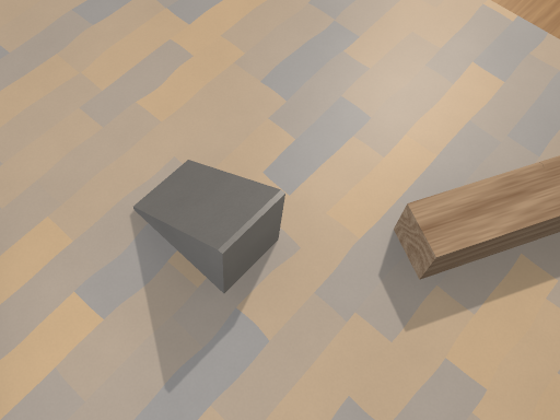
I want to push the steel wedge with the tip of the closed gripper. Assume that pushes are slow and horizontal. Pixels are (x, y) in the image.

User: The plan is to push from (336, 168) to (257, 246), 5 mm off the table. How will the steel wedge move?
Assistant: It slides, and turns clockwise by about 30° (seen from above).
